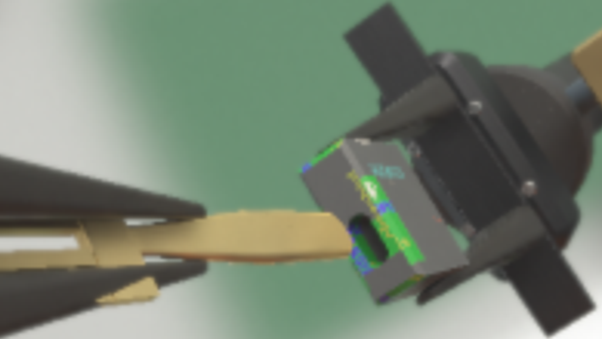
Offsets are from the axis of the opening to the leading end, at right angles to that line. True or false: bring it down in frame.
True
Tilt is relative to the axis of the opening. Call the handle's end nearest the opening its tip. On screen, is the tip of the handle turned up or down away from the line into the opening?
down
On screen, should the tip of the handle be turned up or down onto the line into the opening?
up
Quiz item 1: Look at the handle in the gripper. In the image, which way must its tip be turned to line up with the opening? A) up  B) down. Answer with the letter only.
A
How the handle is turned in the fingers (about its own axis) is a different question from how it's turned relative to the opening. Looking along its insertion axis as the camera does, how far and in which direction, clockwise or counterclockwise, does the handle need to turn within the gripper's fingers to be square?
It needs to turn 29° clockwise in the fingers.
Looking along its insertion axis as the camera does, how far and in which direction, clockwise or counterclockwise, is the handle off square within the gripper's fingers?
It's 29° counterclockwise off square in the fingers.
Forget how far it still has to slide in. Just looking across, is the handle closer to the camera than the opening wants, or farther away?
closer
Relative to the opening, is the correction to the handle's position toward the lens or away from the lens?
Away from the lens
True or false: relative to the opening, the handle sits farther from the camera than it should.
False
